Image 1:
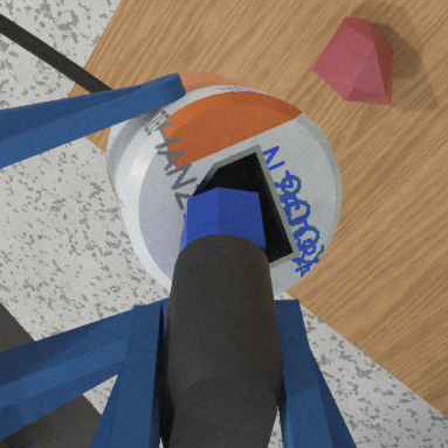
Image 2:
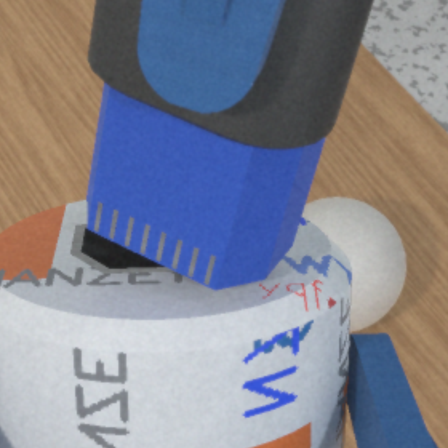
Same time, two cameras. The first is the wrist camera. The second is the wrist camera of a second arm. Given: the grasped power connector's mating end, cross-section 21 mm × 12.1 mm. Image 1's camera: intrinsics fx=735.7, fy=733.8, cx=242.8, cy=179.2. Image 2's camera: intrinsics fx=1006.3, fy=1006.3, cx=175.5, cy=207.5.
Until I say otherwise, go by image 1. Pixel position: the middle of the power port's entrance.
(244, 216)
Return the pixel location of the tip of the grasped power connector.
(214, 237)
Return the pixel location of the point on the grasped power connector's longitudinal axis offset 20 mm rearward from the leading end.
(217, 306)
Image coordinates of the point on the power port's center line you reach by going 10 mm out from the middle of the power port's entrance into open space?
(258, 232)
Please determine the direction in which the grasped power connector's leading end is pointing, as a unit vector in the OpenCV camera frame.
[-0.05, -0.48, 0.87]
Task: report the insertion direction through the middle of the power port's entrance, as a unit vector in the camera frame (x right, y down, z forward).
[-0.25, -0.22, 0.94]
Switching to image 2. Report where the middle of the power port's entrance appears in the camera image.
(179, 245)
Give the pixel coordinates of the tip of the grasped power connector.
(178, 233)
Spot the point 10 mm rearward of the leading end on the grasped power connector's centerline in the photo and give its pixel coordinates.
(196, 151)
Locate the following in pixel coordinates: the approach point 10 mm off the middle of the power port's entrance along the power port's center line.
(178, 158)
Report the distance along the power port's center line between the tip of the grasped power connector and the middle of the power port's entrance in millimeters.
4 mm
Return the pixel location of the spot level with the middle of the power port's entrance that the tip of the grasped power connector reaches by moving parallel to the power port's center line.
(178, 269)
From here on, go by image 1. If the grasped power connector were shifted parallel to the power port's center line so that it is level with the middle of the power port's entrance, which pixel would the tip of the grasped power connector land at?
(210, 230)
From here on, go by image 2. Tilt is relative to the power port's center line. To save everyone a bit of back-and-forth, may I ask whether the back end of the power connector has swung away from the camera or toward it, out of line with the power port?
Toward
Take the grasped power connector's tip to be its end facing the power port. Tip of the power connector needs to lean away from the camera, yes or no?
No
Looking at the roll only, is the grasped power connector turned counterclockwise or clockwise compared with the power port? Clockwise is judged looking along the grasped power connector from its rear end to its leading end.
clockwise
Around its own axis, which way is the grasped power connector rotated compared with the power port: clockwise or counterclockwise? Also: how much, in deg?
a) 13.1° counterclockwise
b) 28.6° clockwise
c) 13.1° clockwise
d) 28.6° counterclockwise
b
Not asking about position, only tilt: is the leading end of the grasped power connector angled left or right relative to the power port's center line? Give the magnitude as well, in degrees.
11.1° left
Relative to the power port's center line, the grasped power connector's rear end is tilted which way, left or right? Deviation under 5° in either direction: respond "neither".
right
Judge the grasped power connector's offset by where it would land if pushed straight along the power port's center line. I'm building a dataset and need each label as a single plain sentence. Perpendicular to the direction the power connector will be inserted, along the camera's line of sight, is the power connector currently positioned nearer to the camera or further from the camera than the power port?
It is positioned nearer to the camera.
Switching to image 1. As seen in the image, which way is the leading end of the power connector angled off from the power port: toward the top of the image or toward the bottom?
top
